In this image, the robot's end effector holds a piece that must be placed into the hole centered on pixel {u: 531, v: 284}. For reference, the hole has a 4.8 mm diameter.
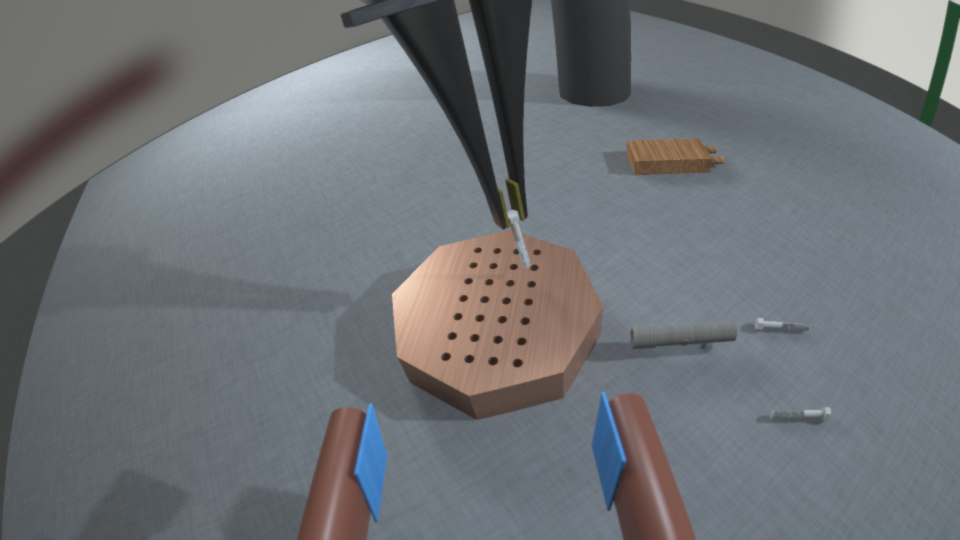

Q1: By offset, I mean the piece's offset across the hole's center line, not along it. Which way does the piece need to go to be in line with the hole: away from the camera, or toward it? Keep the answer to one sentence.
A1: It needs to go toward the camera.
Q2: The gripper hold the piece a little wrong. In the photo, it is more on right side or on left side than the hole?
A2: Left side
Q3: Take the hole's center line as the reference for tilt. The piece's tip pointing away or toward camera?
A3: toward
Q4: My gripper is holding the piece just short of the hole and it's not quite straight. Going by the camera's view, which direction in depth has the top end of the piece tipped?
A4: Away from the camera
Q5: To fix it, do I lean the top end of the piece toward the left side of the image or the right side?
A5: Right side
